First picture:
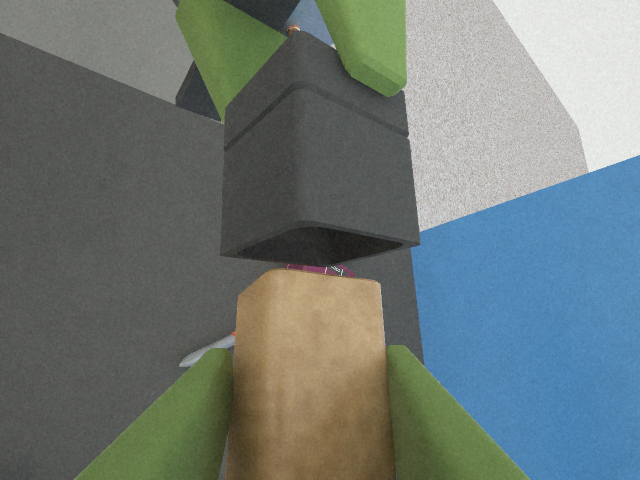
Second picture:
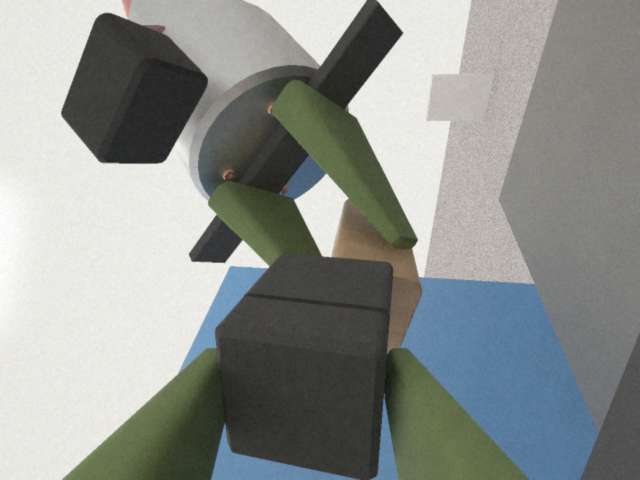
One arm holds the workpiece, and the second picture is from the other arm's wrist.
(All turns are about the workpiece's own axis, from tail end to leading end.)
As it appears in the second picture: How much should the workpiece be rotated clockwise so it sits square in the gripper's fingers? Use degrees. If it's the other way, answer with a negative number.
+27

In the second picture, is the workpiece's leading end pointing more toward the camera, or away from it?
toward

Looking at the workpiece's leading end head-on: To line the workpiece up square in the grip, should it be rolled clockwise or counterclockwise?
clockwise
